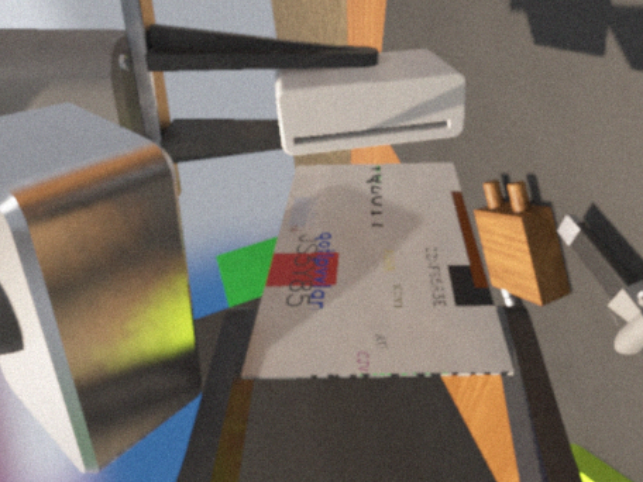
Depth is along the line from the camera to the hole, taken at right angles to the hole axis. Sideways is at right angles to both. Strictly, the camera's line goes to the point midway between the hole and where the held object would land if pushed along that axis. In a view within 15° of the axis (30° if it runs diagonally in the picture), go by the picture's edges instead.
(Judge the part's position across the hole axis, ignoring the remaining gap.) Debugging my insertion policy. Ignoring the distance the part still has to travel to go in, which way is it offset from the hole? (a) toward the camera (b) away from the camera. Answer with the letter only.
b

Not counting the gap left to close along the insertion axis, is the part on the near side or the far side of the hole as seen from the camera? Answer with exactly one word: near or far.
far

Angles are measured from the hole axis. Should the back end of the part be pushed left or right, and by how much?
Right, 12°

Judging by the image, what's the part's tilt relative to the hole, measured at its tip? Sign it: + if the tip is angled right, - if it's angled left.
12°

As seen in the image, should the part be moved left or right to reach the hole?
Right
